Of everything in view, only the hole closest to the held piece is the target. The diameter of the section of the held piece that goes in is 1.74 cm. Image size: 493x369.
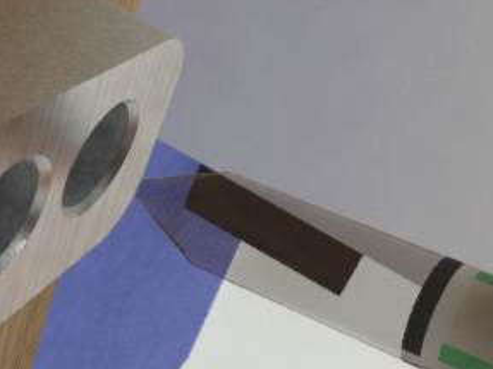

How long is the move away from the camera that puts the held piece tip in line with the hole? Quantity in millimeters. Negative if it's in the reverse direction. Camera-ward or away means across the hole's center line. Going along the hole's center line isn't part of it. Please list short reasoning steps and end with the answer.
Tip at x=143, y=189, hole at x=102, y=159
Gap along the axis ≈ 6.8 mm
Pushed straight in, it lands at x=111, y=171
Its miss has a component of 14.3 px farther from the camera
Scale that way ≈ 1.78 px/mm
Offset = 14.3 / 1.78 = 8.0 mm
So: -8.0

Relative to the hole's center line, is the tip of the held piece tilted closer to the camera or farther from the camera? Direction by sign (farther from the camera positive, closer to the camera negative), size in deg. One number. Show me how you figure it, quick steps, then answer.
If it were straight, the held piece would be seen about 75° from end-on
It's seen about 57° from end-on
Its back end leans 75 - 57 = 18° closer to the camera, so its tip points farther from the camera
So: 18

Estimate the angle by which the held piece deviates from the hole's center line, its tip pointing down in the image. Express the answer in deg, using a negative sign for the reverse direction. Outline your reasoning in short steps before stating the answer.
Tip at x=143, y=189
50 mm back along its center line: x=394, y=295
If it were straight, that would be at x=389, y=330
The difference has a component of 31.1 px up in the image
At about 6.1 px/mm, that's 31.1 / 6.1 = 5.1 mm
Its back end leans asin(5.1 / 50) = 6° that way, so its tip points down in the image
So: 6

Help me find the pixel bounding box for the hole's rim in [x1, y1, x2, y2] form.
[66, 106, 135, 211]

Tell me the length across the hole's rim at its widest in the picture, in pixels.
120 px

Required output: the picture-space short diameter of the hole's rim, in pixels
39 px

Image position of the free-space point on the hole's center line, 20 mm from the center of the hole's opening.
x=202, y=216
